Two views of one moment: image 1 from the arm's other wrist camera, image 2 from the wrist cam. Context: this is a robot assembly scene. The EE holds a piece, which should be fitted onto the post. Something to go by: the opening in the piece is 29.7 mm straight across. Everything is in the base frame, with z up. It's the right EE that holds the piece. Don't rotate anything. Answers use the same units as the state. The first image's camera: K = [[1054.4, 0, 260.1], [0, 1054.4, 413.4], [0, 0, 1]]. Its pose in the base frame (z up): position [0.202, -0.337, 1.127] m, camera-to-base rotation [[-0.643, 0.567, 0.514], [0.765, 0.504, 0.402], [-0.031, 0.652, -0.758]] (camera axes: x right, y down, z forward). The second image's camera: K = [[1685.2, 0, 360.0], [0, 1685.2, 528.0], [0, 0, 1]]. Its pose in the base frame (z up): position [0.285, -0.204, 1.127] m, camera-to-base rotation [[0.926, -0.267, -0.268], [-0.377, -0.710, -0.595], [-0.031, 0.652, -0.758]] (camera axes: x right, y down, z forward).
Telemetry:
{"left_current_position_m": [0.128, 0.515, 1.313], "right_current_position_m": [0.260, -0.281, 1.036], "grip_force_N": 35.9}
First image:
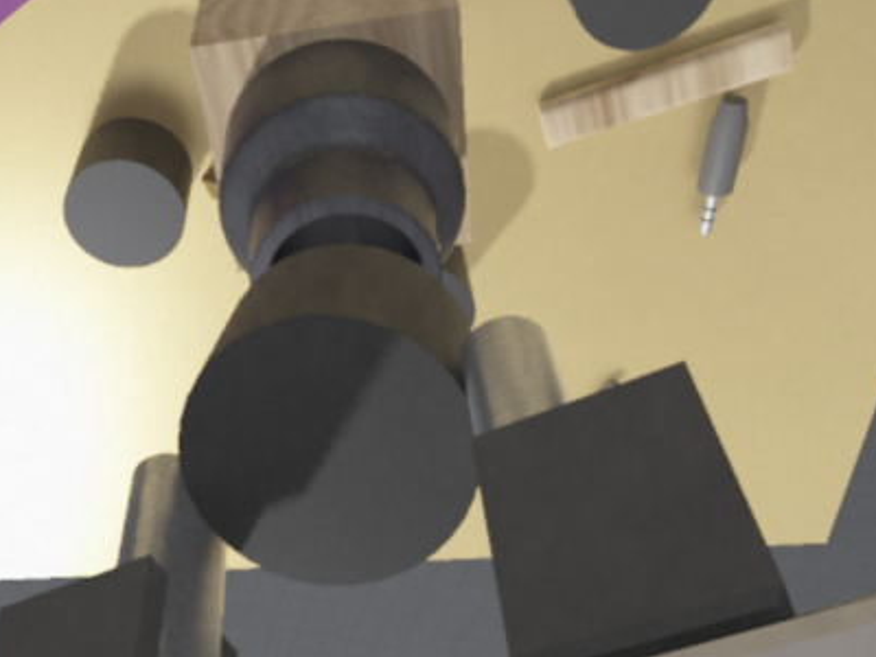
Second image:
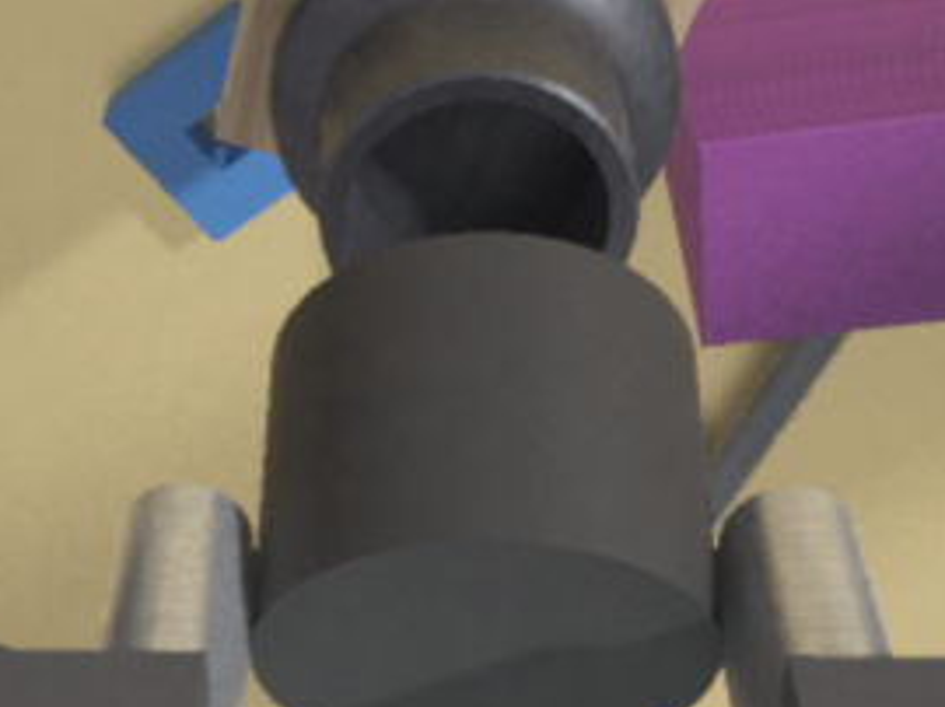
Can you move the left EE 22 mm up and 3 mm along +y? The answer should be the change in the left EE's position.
[0.000, 0.003, 0.022]
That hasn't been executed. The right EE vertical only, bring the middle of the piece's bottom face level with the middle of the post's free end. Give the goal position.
[0.260, -0.281, 1.015]
